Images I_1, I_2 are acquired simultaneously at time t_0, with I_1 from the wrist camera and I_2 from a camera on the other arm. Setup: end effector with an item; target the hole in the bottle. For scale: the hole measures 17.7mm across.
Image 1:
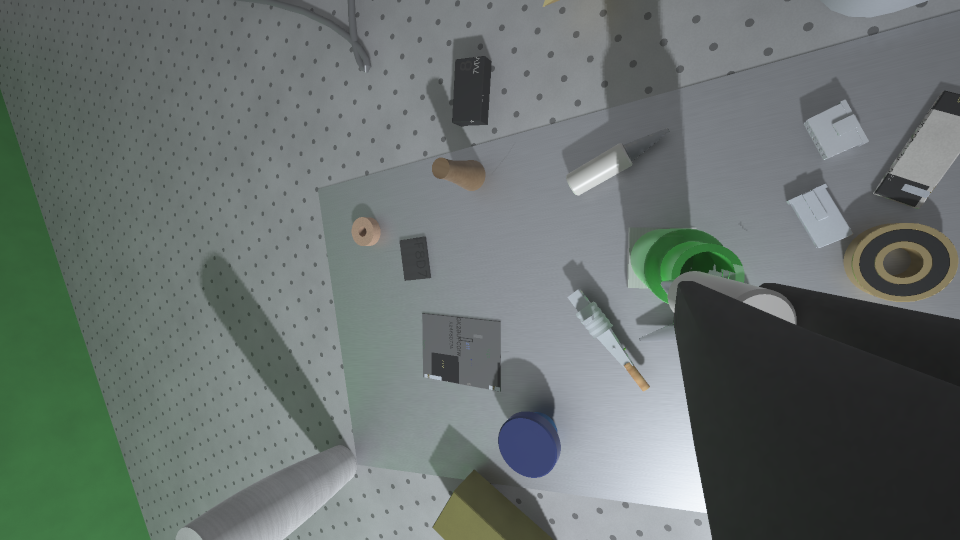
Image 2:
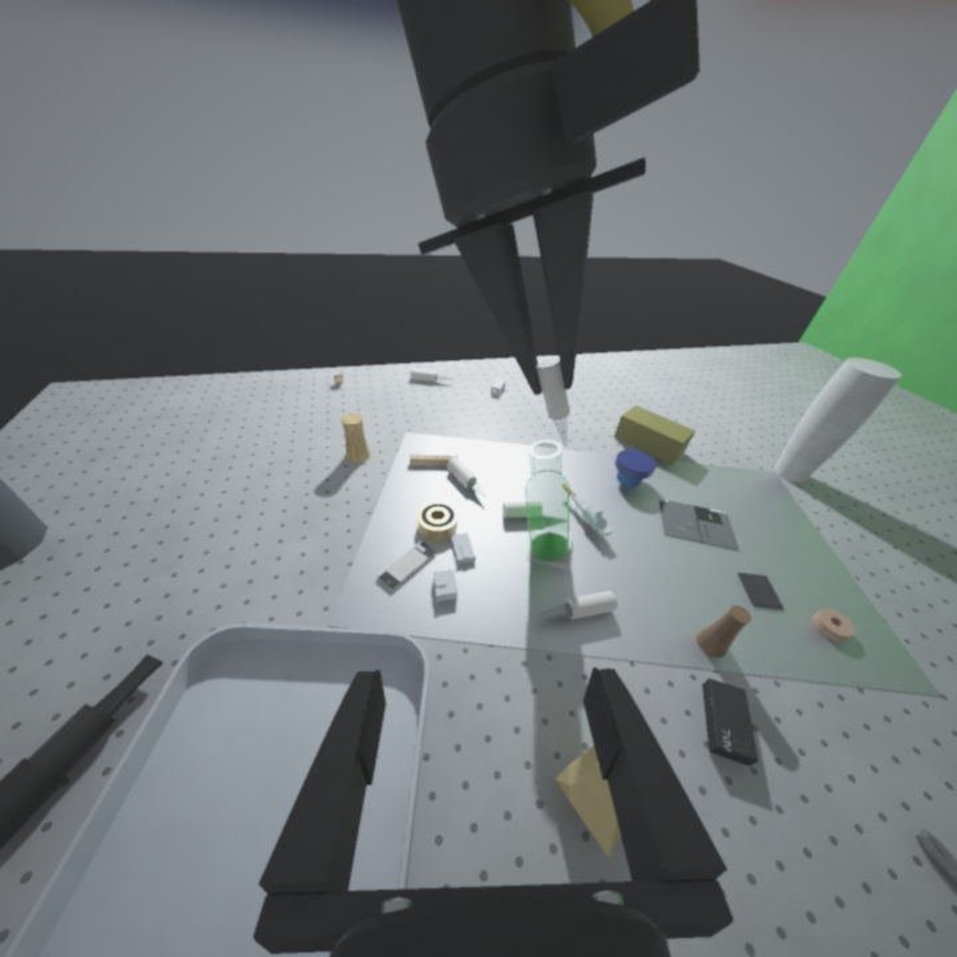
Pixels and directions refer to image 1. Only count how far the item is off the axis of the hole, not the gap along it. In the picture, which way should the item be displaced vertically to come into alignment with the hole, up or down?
Up
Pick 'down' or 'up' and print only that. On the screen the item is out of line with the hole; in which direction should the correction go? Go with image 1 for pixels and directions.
up
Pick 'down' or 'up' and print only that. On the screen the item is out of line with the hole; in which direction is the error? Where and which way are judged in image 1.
down
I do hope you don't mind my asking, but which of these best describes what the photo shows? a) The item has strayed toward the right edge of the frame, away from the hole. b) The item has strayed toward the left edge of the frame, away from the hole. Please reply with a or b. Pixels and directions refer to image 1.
b
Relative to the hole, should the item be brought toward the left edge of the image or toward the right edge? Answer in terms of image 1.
It should be brought toward the right edge.
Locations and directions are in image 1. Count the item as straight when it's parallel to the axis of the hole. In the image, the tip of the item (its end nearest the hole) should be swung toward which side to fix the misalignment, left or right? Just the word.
right
